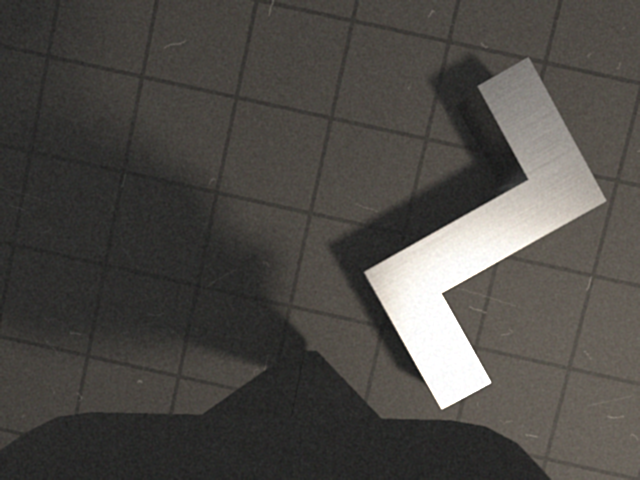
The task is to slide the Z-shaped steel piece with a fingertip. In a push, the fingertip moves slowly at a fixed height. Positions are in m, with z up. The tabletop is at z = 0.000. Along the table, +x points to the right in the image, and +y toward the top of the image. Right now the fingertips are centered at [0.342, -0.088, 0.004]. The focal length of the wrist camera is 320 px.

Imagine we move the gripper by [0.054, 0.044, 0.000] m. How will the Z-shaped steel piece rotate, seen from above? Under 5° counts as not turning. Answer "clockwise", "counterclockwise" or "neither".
neither

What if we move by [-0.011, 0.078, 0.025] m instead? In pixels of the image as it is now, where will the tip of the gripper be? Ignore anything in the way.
[262, 151]

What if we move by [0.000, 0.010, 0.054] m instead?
[291, 424]

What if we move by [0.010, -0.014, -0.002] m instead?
[329, 397]
